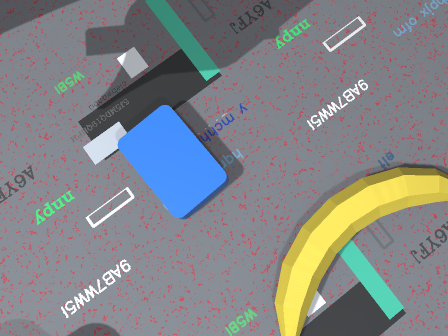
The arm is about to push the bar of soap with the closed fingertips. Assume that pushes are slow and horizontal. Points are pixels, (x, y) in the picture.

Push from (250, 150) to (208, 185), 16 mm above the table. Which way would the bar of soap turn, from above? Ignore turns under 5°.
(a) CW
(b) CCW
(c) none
a
